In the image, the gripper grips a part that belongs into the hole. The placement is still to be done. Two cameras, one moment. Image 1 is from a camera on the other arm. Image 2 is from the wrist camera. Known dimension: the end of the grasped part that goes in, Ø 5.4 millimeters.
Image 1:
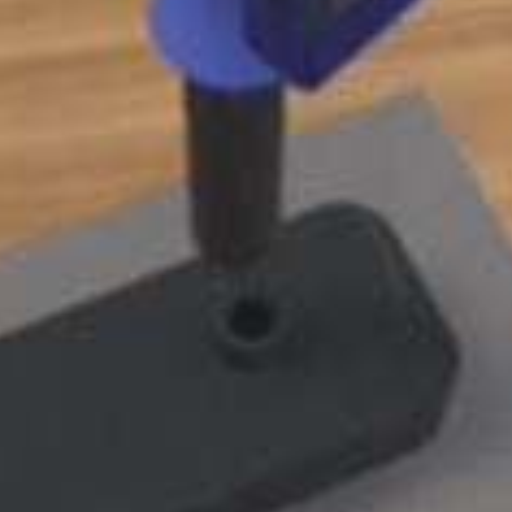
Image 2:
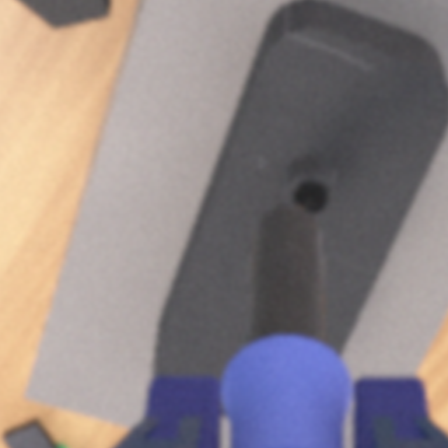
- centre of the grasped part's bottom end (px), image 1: (235, 254)
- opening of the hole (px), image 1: (250, 318)
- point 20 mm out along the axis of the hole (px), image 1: (254, 231)
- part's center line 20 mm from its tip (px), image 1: (235, 156)
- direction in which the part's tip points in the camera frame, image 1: [-0.04, 0.33, 0.94]
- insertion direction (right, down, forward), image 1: [-0.05, 0.33, 0.94]
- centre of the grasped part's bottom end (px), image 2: (286, 218)
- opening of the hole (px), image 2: (310, 197)
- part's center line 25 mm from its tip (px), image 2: (286, 310)
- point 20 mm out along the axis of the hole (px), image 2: (314, 262)
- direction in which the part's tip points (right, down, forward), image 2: [0.00, -0.59, 0.81]
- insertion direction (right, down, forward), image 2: [-0.01, -0.58, 0.82]
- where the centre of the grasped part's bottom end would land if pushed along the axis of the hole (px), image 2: (286, 191)
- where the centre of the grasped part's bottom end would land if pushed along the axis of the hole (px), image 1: (234, 291)
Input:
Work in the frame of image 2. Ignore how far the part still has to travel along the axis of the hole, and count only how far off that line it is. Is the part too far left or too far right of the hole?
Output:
left
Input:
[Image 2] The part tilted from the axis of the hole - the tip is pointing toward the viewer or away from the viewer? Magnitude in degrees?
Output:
1° toward
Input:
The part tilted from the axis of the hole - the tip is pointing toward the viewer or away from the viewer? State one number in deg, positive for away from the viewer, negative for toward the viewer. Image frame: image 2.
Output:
-1
